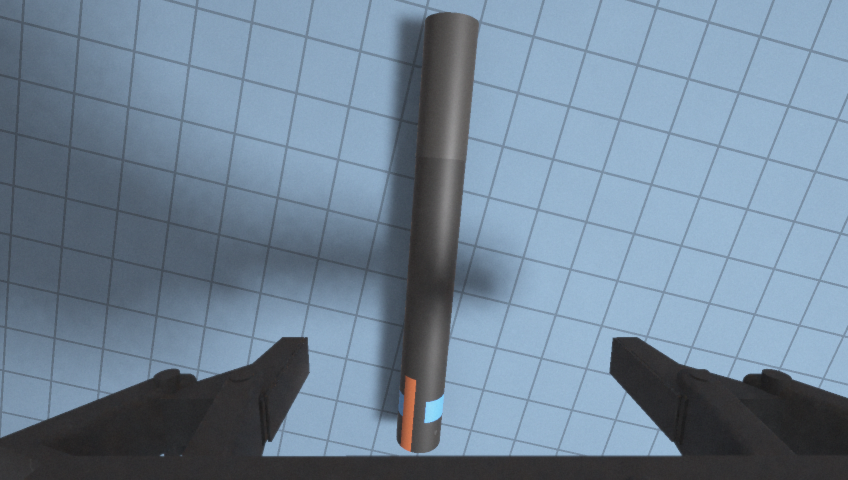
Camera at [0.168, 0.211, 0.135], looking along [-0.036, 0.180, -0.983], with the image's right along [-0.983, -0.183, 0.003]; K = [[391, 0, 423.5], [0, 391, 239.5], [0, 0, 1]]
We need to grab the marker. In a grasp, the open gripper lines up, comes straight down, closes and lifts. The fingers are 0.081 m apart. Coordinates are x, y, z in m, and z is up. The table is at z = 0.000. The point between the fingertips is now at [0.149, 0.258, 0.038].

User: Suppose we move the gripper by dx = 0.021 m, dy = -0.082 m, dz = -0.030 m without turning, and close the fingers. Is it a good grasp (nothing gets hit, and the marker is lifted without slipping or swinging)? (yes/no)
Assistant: yes

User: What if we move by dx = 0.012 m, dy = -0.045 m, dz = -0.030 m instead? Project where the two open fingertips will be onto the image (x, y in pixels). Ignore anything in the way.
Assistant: [316, 176] and [567, 176]

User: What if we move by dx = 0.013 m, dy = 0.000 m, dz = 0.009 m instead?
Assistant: [244, 363] and [575, 363]

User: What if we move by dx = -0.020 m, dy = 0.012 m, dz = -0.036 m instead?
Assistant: [387, 346] and [609, 346]

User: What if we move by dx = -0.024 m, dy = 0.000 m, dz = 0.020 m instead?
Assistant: [391, 417] and [760, 417]

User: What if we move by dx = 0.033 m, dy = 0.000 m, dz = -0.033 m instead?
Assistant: [241, 293] and [474, 294]
